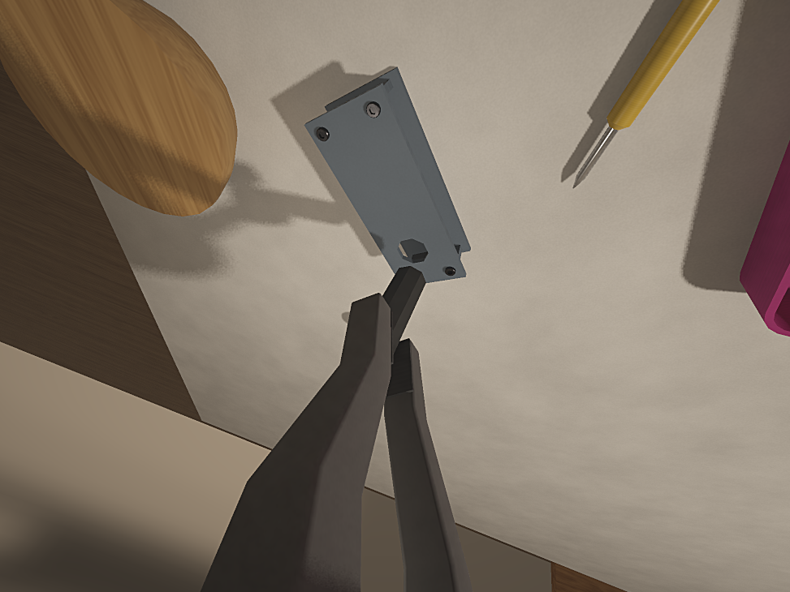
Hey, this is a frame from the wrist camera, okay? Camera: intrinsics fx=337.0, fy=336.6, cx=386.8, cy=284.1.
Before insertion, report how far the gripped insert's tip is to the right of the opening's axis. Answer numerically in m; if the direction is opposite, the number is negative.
0.003

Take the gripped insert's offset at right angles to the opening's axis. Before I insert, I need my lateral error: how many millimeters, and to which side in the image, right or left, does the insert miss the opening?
3 mm, right

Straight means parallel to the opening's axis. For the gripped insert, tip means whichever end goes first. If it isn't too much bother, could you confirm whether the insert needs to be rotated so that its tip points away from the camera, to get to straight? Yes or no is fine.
No

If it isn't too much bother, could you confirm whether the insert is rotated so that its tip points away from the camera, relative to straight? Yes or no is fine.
Yes

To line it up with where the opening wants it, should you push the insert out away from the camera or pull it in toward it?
Push out

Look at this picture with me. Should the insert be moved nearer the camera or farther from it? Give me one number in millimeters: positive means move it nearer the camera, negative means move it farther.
-2 mm

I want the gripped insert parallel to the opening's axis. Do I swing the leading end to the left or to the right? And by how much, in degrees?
left, 6 degrees

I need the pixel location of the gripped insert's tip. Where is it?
(410, 279)

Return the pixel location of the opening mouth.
(412, 251)

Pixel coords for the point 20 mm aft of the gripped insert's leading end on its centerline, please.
(394, 309)

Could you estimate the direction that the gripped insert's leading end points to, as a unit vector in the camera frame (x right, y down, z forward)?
[0.35, -0.57, 0.74]

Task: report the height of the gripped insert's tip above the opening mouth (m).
0.019 m

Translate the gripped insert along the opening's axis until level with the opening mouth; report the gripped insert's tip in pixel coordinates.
(420, 249)
